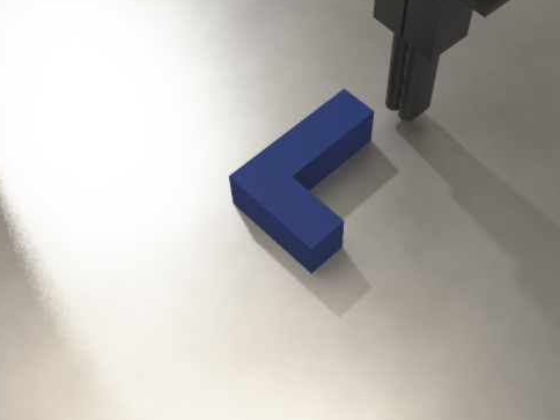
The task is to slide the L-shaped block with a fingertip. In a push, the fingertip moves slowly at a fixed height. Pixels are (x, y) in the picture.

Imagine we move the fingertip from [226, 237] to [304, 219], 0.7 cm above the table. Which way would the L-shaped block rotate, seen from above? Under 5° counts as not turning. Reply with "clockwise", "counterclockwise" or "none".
counterclockwise
